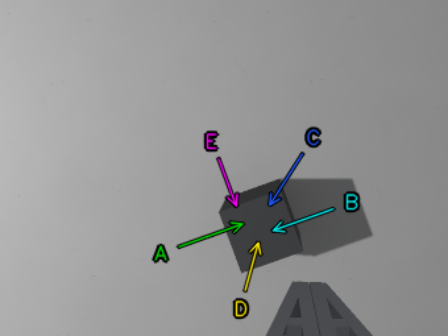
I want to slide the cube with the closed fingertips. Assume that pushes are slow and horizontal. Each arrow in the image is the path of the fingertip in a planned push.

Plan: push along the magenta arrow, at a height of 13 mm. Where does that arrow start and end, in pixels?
From (218, 158) to (236, 205)

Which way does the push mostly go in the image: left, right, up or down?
down

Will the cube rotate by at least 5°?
Yes
